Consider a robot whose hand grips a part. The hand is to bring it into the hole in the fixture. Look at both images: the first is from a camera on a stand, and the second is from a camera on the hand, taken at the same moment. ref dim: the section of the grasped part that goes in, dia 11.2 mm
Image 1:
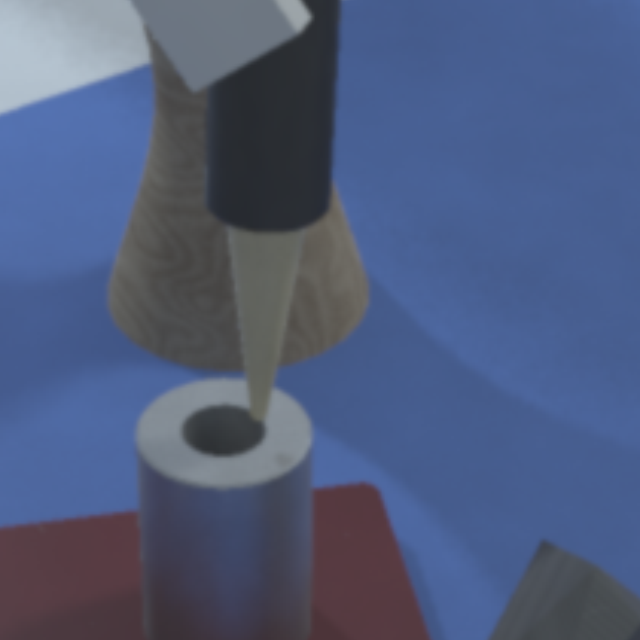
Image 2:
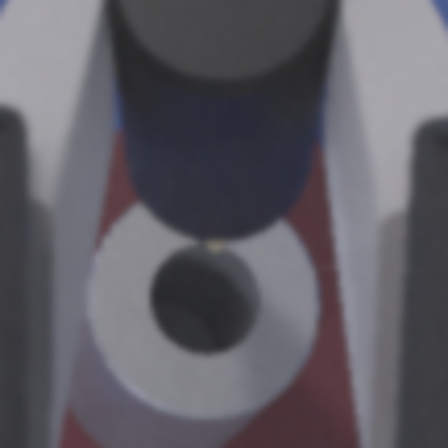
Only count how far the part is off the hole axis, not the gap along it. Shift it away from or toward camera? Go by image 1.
Away
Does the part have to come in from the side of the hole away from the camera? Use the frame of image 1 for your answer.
No
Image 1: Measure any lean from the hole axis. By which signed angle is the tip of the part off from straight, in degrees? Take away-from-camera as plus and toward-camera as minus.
-8°
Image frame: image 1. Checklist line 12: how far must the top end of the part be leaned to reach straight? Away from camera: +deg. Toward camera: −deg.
-8°
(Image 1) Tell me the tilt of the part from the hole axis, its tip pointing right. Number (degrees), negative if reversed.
-3
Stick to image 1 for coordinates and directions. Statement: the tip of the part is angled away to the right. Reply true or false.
false
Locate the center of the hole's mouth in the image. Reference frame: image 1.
(223, 430)
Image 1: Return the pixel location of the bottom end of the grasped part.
(258, 416)
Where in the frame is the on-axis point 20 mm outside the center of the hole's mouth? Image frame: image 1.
(221, 315)
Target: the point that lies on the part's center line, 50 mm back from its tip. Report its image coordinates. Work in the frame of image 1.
(272, 82)
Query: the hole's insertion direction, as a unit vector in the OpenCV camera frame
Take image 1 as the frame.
[0.04, 0.77, 0.64]
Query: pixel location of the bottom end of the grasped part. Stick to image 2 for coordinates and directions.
(216, 240)
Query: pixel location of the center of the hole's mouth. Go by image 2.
(205, 298)
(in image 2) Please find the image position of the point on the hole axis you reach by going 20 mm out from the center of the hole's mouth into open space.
(236, 254)
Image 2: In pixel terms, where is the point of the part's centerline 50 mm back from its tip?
(220, 91)
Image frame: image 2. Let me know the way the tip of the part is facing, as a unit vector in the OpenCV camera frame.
[0.00, 0.41, 0.91]
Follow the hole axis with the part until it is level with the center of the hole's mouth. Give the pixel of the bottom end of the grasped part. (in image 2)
(210, 249)
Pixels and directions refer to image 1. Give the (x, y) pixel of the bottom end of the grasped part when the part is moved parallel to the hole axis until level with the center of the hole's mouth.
(259, 438)
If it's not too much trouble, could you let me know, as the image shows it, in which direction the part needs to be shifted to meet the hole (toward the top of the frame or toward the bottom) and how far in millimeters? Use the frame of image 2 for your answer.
Toward the bottom of the frame, 5.3 mm
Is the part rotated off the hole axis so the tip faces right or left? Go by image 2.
Right
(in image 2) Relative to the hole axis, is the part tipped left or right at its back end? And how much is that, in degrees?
Left, 9°
